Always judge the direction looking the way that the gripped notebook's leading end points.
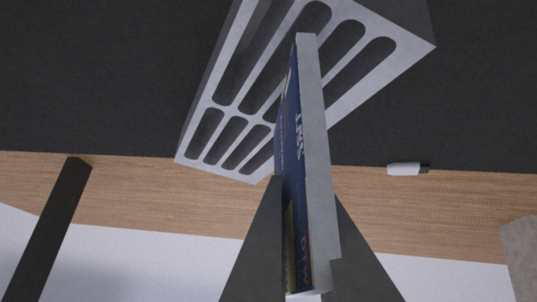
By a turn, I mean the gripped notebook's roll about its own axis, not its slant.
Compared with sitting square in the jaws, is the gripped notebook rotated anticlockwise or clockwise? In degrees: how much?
Clockwise, 10 deg
